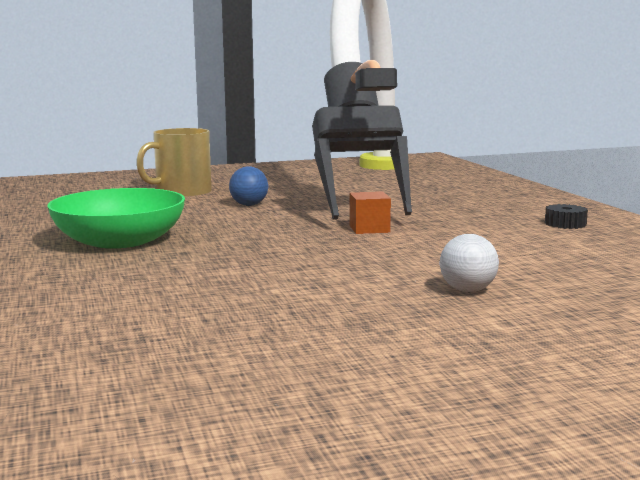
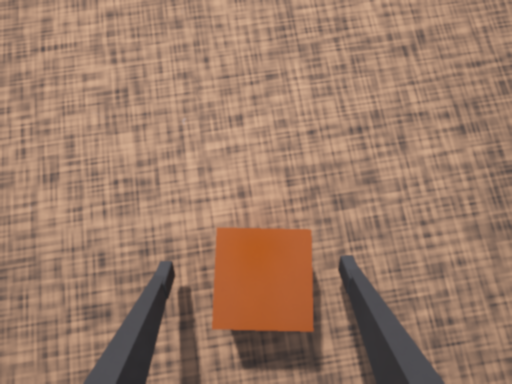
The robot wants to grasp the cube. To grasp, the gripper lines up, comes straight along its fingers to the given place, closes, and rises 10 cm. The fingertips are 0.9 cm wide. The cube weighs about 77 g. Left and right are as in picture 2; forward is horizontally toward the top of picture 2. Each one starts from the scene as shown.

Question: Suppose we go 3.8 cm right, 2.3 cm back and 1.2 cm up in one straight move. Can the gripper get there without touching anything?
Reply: No.

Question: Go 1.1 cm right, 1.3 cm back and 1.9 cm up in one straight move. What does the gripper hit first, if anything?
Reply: Nothing

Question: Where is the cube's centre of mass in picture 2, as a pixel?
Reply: (262, 272)

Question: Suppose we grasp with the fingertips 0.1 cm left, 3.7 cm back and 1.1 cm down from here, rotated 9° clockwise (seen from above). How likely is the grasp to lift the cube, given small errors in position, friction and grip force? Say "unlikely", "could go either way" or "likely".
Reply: unlikely

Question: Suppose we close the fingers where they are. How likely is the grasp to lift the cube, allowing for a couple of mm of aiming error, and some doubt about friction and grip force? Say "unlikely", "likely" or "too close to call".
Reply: likely

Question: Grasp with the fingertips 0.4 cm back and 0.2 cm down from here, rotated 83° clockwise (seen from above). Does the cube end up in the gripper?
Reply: Yes

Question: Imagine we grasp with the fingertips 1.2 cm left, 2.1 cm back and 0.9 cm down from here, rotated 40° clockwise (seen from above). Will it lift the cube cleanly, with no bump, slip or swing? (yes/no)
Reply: no

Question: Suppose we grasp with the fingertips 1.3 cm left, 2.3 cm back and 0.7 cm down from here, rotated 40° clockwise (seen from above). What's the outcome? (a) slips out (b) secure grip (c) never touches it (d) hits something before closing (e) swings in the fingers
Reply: a

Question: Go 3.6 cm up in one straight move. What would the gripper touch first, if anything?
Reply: Nothing

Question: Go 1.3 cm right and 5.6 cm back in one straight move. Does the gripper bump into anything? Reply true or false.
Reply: false

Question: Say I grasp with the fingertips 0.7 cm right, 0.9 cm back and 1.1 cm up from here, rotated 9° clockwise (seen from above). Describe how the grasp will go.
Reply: It's held firmly, and lifts cleanly.

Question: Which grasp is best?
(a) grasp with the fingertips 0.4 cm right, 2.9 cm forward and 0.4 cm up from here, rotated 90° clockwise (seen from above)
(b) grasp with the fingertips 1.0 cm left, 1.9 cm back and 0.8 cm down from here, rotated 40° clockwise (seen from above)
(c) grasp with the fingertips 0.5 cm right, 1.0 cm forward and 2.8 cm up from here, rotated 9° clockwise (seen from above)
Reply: (c)

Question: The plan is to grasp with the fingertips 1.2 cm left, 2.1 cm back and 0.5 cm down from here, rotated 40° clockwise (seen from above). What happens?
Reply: It slips out as the fingers close.

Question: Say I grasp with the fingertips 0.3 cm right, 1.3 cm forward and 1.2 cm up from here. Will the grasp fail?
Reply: No.

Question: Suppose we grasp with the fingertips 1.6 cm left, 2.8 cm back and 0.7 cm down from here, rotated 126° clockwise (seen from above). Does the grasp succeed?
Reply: No

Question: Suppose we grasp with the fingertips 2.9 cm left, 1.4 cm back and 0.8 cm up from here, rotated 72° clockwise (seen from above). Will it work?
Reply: No.

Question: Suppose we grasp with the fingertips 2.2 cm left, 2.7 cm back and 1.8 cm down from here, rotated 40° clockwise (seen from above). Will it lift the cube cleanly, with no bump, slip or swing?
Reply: No
